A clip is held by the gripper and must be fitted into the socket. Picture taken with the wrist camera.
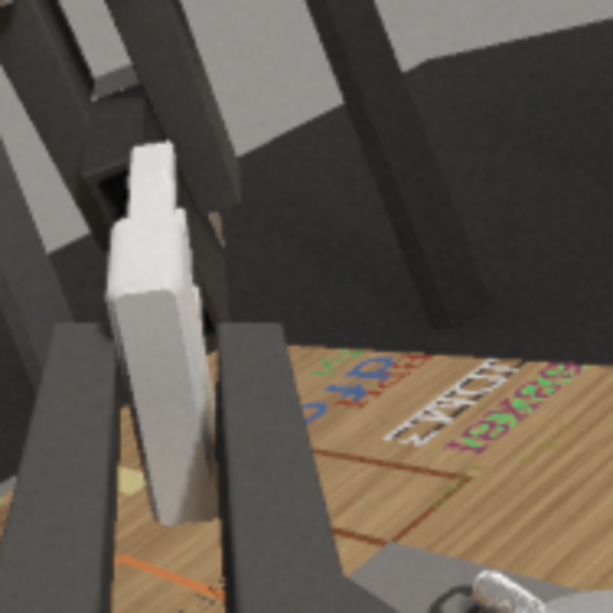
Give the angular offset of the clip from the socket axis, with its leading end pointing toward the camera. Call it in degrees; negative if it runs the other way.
0.0
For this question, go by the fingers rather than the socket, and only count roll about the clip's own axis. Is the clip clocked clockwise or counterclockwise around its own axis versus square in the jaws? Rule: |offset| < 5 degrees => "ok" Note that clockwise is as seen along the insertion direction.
counterclockwise
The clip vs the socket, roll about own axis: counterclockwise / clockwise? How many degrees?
clockwise, 13.7 degrees
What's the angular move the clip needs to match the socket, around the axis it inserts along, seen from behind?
13.7 degrees counterclockwise
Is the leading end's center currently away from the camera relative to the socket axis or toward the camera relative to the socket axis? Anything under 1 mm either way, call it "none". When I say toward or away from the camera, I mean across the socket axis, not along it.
toward
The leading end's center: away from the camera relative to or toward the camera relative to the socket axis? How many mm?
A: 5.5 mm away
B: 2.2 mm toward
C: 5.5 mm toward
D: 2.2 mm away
C
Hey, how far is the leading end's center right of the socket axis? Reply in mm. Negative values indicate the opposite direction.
1.3
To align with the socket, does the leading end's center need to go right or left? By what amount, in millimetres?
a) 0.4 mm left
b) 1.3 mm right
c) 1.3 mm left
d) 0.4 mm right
c
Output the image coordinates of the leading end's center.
[167, 227]
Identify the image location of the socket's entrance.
[157, 260]
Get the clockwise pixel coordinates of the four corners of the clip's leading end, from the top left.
[131, 147], [171, 141], [200, 303], [162, 308]
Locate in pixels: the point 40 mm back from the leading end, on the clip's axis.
[167, 399]
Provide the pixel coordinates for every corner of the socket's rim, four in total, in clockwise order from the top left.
[94, 181], [136, 165], [218, 334], [177, 349]
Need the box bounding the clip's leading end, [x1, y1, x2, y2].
[131, 141, 200, 308]
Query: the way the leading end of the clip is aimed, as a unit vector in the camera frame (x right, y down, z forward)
[0.01, -0.35, 0.94]
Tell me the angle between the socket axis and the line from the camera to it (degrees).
30.8 degrees
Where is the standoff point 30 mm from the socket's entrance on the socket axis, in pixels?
[156, 385]
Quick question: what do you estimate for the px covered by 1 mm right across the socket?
6.8
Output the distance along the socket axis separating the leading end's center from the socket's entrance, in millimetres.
0.1 mm
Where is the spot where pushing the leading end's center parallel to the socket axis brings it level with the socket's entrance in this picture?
[167, 227]
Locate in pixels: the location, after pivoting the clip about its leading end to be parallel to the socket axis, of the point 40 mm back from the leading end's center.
[167, 399]
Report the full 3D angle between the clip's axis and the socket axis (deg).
0.0 degrees
